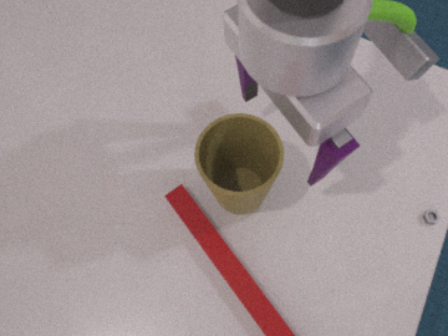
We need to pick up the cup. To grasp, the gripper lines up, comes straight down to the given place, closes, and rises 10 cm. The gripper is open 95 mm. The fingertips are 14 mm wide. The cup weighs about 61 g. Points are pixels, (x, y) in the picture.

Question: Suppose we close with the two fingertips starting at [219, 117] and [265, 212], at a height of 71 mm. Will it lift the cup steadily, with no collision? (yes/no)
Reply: yes
